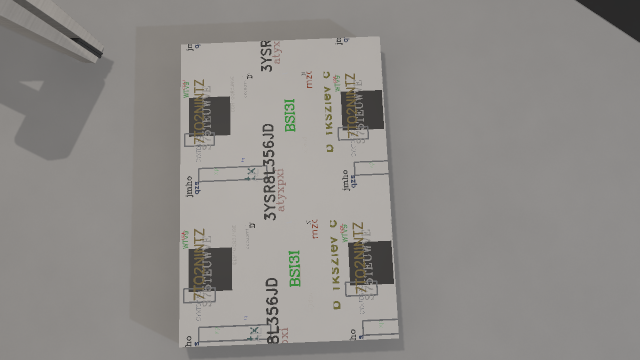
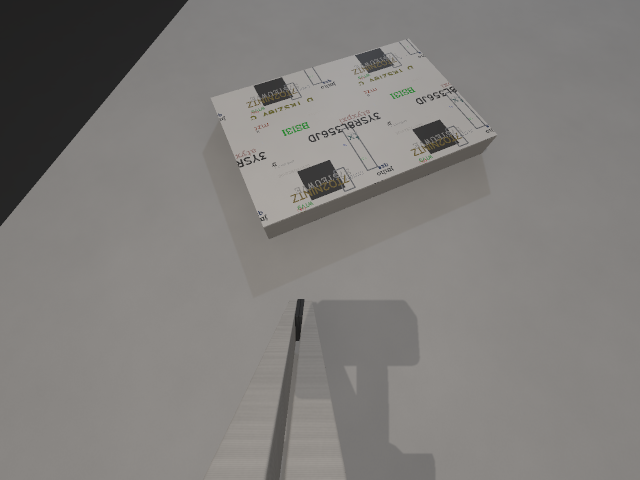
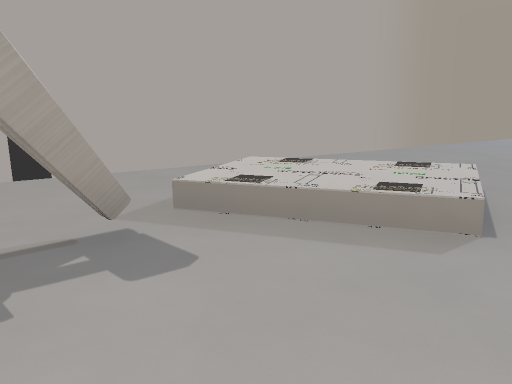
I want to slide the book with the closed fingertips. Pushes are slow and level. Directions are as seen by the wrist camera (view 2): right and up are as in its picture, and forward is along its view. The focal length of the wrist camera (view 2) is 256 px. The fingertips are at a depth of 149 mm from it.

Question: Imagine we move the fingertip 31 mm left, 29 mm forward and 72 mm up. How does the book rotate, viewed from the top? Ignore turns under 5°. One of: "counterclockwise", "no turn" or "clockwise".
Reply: clockwise
